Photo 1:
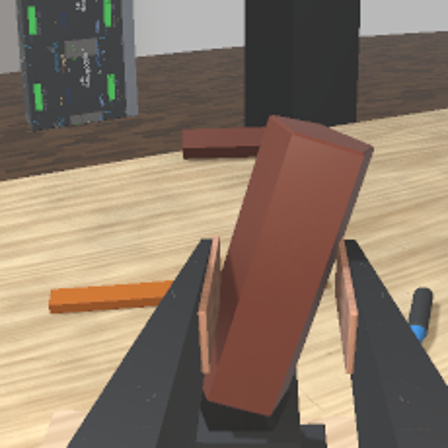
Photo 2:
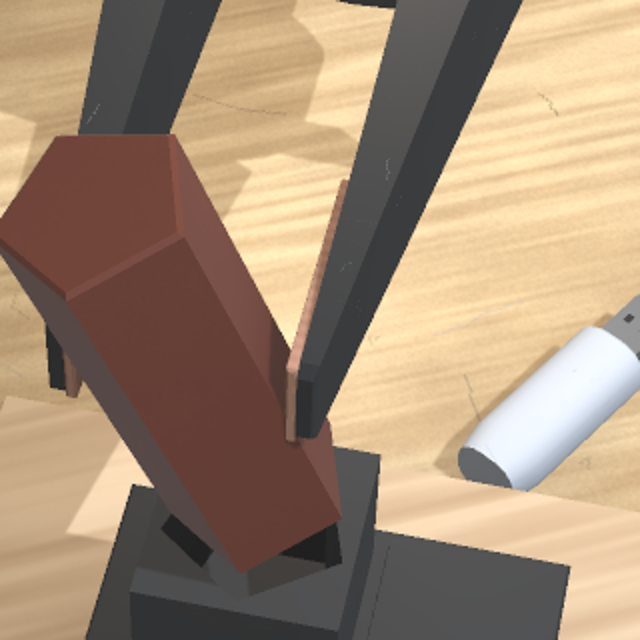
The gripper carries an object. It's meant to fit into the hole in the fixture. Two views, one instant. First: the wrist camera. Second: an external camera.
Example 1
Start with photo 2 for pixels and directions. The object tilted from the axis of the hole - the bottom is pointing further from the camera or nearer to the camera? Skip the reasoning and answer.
Further
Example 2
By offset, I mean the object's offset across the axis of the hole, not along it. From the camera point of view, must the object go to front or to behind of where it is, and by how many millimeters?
To front, 1 mm
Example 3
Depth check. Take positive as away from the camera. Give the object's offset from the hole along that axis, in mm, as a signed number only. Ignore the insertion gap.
+1
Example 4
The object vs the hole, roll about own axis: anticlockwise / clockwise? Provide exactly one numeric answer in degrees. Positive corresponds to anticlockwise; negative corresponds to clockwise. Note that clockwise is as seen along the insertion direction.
-1
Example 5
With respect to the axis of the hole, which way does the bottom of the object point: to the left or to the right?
Right
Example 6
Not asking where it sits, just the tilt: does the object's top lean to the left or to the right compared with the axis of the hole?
Left
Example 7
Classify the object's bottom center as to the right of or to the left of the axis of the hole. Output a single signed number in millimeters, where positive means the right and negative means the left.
1
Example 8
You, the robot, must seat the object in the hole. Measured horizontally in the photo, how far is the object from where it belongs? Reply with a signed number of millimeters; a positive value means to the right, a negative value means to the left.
+1 mm
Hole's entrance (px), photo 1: [242, 402]
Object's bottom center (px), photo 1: [239, 386]
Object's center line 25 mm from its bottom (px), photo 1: [268, 301]
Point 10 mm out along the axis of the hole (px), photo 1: [241, 372]
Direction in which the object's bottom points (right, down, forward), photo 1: [-0.30, 0.93, 0.19]
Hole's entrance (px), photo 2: [257, 521]
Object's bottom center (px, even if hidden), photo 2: [262, 491]
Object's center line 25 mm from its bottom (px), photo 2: [204, 394]
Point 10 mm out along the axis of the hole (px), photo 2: [258, 479]
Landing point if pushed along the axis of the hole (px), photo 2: [262, 517]
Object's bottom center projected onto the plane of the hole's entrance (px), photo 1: [240, 404]
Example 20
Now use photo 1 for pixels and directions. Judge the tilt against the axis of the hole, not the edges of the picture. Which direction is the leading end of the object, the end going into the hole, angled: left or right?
left
